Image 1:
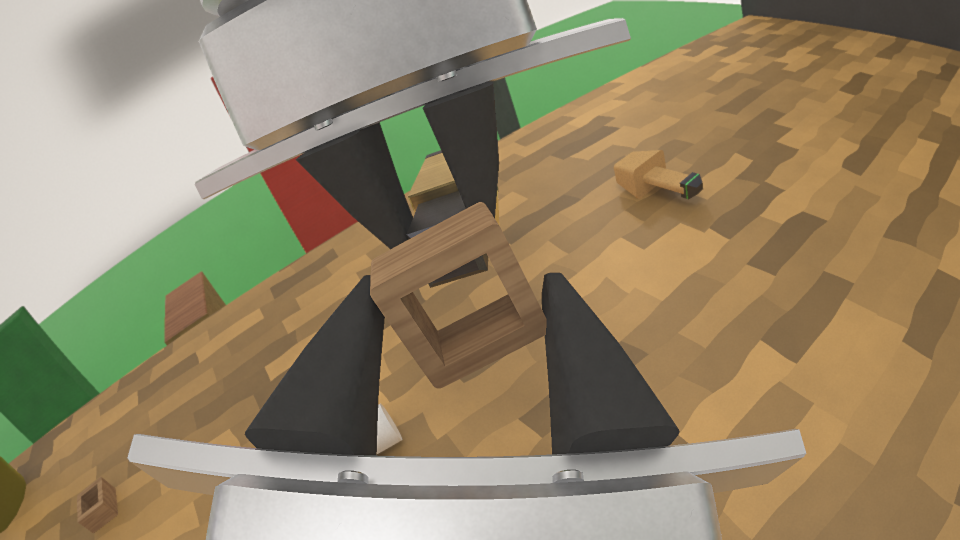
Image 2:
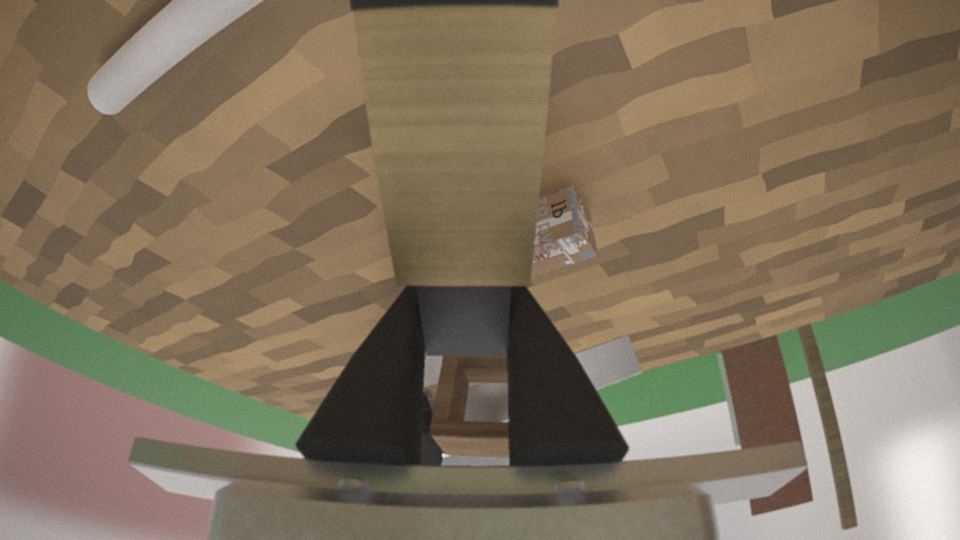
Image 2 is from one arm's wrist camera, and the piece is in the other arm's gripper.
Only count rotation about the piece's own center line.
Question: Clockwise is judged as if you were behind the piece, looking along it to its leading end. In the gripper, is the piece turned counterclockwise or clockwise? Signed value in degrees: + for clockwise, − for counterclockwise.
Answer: -26
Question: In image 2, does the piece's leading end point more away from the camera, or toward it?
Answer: Toward
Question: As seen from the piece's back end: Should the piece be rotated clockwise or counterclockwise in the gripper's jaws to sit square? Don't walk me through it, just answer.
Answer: Clockwise
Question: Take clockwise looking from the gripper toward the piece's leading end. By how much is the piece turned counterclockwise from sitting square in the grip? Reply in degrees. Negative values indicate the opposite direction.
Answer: +26
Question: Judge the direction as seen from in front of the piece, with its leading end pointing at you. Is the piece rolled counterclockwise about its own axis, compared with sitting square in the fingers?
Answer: No
